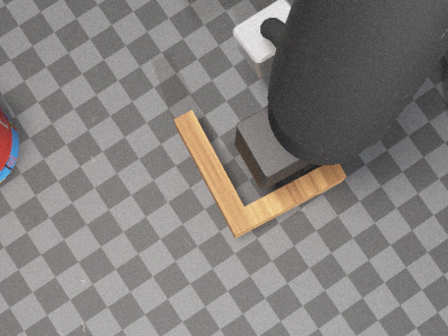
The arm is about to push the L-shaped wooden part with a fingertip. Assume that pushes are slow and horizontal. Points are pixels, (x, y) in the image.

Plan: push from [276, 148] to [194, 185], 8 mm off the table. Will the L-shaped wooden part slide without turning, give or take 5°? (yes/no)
no
